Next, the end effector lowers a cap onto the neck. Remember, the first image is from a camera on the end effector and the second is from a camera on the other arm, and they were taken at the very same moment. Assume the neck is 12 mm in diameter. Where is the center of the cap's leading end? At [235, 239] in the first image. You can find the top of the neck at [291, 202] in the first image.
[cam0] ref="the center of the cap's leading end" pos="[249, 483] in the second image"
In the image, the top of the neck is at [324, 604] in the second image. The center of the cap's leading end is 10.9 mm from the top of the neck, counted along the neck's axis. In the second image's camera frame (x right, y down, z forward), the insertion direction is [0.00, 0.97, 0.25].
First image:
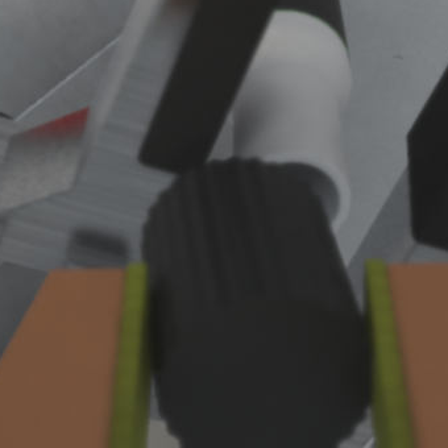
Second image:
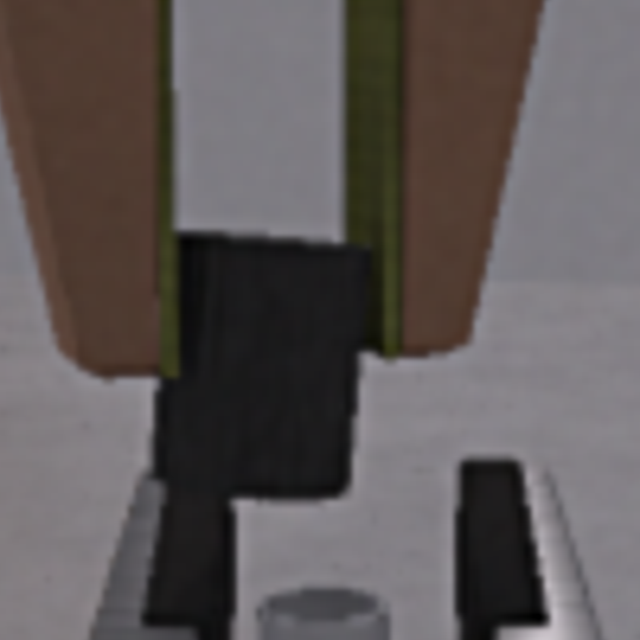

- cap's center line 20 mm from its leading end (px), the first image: [264, 372]
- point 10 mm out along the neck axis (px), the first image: [296, 260]
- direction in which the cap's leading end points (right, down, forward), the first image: [-0.07, -0.42, 0.91]
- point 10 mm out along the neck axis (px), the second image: [323, 496]
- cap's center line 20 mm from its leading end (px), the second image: [268, 259]
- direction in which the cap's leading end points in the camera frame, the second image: [-0.09, 0.98, 0.17]
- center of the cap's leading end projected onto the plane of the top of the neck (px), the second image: [251, 600]
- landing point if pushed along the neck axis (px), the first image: [234, 175]
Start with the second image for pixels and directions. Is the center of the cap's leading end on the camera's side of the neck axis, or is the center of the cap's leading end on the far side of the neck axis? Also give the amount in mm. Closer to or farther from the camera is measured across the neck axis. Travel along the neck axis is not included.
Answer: far side, 1.4 mm
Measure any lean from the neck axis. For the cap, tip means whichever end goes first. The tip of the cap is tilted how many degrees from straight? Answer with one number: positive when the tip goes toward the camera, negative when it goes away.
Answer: +5°
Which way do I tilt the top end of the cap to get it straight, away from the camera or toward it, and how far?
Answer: Toward the camera, 5 degrees
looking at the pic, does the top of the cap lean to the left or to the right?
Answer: right
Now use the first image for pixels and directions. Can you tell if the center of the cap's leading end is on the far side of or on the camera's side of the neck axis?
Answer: camera's side
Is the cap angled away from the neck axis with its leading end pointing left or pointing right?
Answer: left
